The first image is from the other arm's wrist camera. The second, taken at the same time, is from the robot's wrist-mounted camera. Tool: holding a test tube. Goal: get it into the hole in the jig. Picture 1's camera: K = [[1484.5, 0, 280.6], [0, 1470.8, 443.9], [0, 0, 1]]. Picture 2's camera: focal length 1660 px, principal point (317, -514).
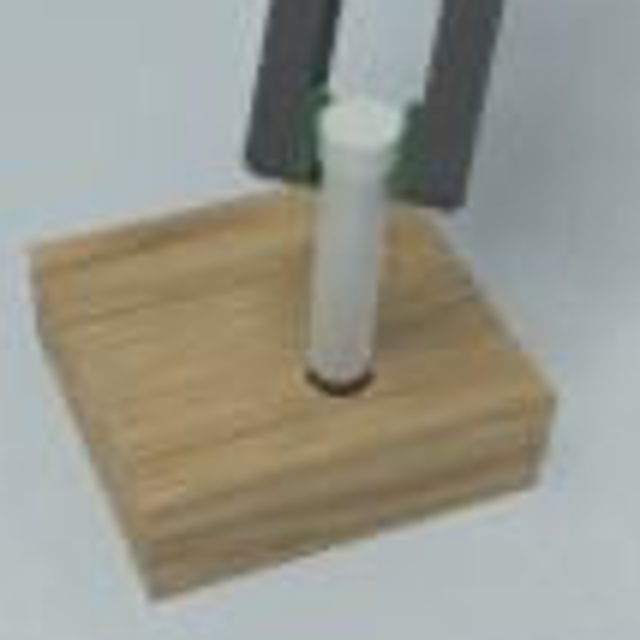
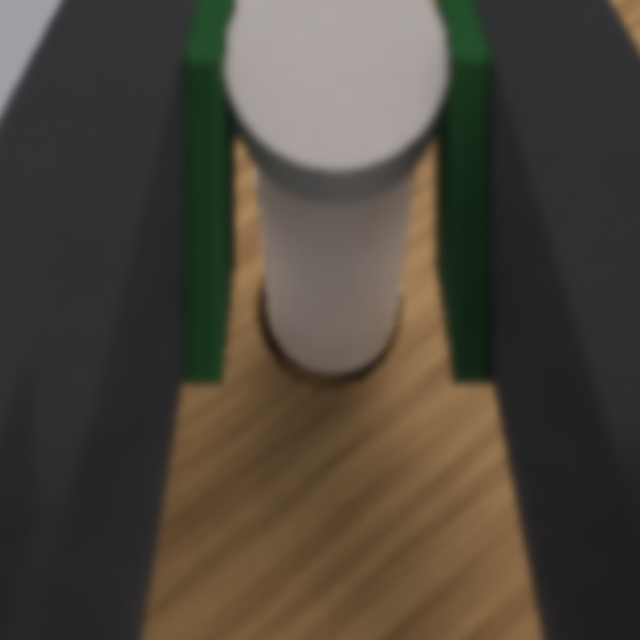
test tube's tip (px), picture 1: (338, 364)
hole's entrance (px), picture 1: (339, 372)
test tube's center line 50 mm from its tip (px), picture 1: (358, 154)
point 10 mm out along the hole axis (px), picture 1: (342, 335)
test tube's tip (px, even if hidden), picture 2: (333, 303)
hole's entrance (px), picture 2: (328, 307)
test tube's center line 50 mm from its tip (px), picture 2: (335, 93)
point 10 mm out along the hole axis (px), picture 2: (329, 273)
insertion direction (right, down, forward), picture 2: [0.00, 0.66, 0.75]
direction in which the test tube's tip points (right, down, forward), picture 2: [0.00, 0.65, 0.76]
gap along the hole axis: 2.0 mm
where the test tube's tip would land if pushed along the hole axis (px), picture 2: (332, 309)
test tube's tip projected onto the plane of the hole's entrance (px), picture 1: (337, 371)
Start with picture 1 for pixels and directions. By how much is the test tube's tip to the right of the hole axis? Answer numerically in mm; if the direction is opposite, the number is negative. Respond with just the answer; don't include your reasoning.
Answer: -0.3
